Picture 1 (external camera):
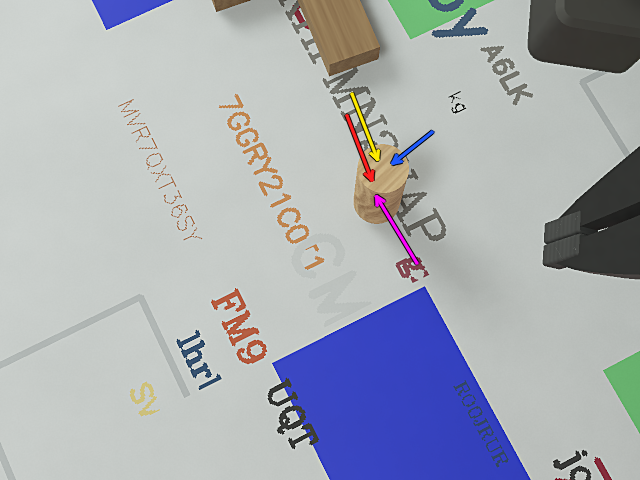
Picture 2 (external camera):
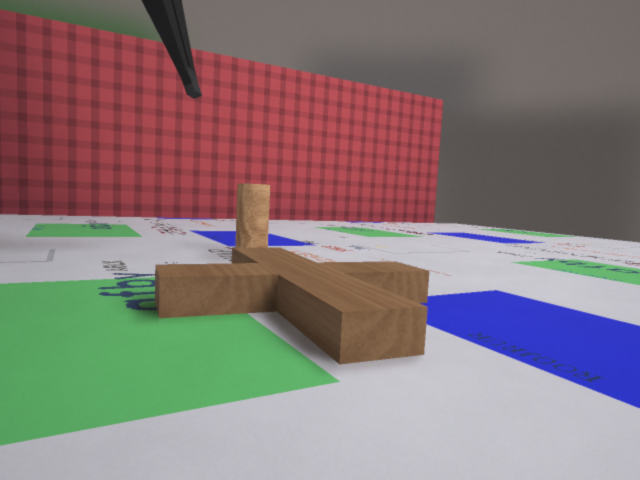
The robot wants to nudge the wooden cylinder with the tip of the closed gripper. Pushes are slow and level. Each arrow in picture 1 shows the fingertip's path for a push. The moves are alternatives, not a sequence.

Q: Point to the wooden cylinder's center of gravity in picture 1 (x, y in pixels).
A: (379, 185)

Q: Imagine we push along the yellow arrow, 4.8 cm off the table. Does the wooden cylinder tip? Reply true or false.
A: true

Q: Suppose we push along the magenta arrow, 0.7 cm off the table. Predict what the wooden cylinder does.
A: It slides along, and stays upright.
